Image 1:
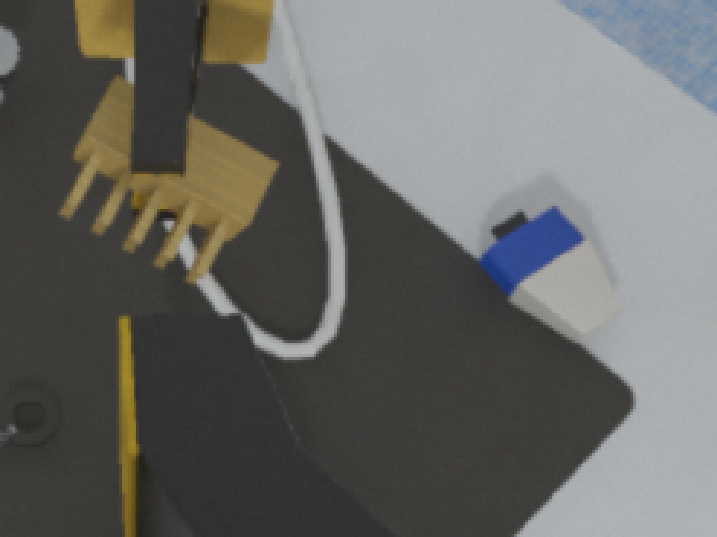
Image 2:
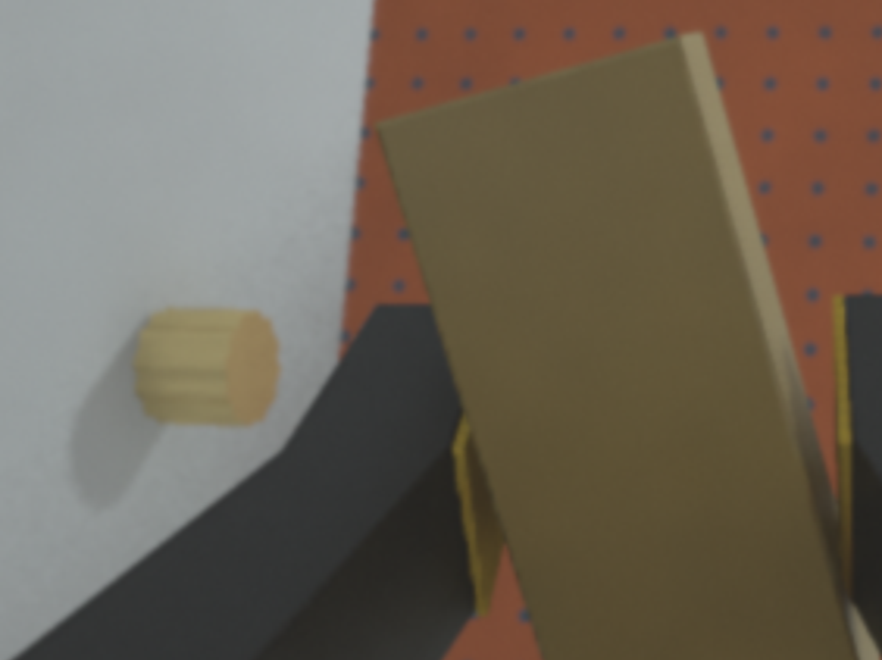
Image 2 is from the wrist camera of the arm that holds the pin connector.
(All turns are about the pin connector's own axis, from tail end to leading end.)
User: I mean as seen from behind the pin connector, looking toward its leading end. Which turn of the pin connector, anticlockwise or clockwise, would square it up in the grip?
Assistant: Clockwise
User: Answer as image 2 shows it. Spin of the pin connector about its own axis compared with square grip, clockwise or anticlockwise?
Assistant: Anticlockwise
